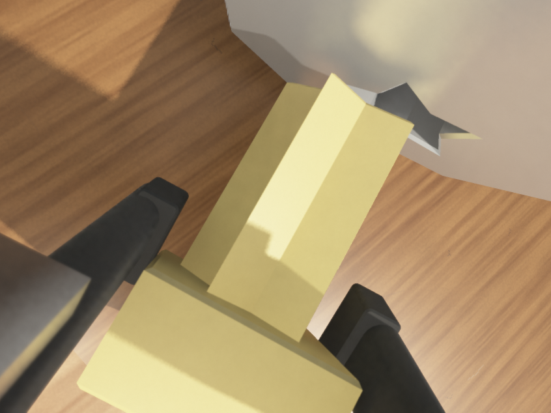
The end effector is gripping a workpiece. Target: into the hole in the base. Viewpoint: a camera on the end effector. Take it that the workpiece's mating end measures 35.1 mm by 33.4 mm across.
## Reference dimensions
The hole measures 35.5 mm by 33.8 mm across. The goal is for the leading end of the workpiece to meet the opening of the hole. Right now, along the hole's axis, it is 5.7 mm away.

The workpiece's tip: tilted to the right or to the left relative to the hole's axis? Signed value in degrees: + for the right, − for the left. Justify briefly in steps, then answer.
Tip at (352, 111)
50 mm back along its center line: (253, 290)
If it were straight, that would be at (258, 292)
The difference has a component of 6.0 px to the left
At about 4.26 px/mm, that's 6.0 / 4.26 = 1.4 mm
Its rear end leans asin(1.4 / 50) = 2° that way, so its tip points to the right
Answer: 2

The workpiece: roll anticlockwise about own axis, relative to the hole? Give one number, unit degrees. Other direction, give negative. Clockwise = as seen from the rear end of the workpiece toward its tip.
12

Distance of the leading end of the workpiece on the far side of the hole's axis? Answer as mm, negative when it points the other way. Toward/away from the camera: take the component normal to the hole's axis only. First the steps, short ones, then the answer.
Tip at (352, 111), hole at (402, 118)
Gap along the axis ≈ 5.7 mm
Pushed straight in, it lands at (362, 91)
Its miss has a component of 6.7 px nearer to the camera
Scale that way ≈ 1.47 px/mm
Offset = 6.7 / 1.47 = 4.6 mm
Answer: -4.6

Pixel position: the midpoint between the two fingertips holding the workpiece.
(254, 272)

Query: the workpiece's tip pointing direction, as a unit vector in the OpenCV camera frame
[0.49, -0.86, 0.15]

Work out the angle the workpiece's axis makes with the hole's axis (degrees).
2°
